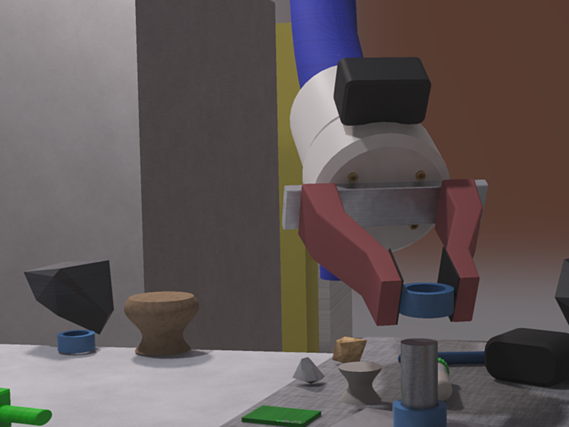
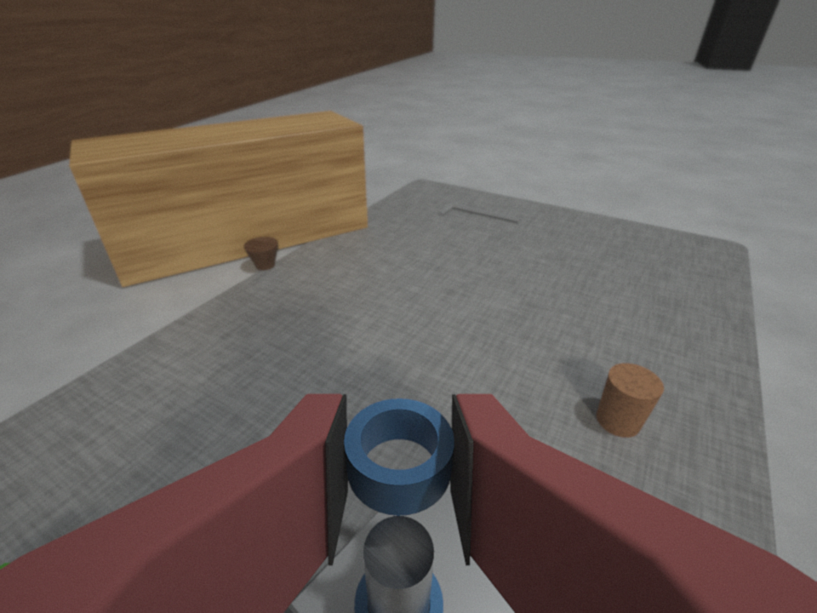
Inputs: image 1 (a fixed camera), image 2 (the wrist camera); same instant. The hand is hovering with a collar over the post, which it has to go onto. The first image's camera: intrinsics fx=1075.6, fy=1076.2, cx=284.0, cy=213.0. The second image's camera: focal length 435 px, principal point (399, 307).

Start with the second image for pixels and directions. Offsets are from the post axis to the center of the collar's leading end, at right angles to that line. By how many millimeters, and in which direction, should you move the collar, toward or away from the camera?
11.1 mm toward the camera
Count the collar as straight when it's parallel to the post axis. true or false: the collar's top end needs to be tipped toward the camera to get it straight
true
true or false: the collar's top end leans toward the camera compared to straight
false
